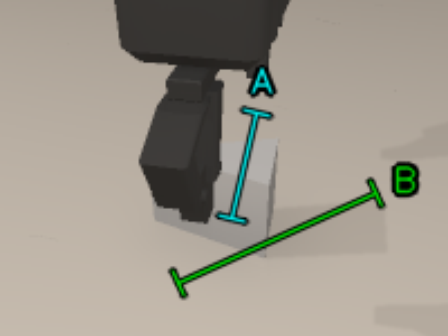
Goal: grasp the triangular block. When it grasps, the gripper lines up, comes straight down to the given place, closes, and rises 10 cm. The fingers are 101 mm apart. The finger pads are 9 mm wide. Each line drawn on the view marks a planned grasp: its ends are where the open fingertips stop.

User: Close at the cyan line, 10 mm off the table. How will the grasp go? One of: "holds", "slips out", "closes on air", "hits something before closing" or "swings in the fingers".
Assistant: hits something before closing
